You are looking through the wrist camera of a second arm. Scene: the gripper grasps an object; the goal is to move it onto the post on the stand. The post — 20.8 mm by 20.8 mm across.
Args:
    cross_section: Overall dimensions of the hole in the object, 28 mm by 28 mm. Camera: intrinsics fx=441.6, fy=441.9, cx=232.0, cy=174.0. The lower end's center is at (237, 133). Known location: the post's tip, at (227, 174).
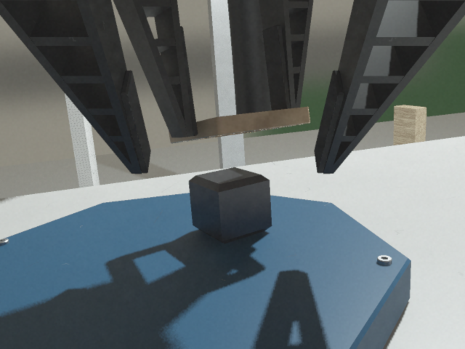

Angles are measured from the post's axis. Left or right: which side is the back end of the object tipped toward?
Left
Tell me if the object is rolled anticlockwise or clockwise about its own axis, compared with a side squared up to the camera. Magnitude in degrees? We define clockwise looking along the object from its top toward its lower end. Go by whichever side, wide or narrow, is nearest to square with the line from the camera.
33° anticlockwise
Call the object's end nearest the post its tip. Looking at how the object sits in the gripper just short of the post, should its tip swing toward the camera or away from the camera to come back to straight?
Its tip should swing 9° away from the camera.
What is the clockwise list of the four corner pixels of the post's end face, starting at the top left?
(195, 175), (234, 167), (261, 174), (219, 184)
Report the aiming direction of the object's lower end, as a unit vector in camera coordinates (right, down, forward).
[0.14, 0.99, 0.08]
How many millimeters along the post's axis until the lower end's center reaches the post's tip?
14 mm
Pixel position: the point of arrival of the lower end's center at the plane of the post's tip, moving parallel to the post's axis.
(240, 172)
